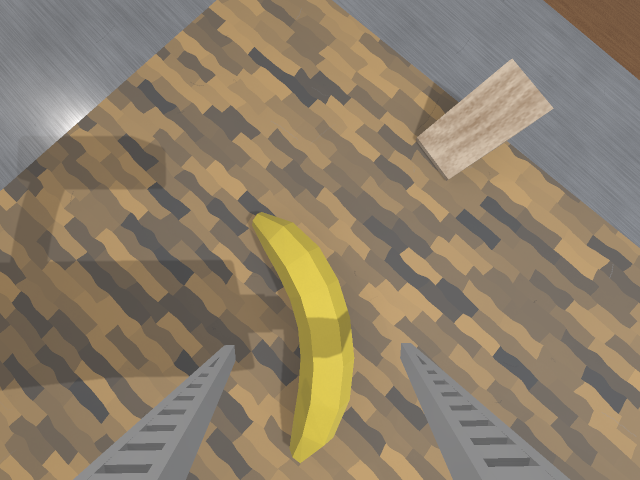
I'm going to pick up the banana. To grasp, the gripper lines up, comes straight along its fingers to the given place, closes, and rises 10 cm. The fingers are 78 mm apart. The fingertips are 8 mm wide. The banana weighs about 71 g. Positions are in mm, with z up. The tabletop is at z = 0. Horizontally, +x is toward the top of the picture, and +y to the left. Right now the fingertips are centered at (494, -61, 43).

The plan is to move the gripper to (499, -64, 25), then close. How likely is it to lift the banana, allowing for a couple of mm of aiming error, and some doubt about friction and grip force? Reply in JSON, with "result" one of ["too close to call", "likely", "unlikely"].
{"result": "too close to call"}
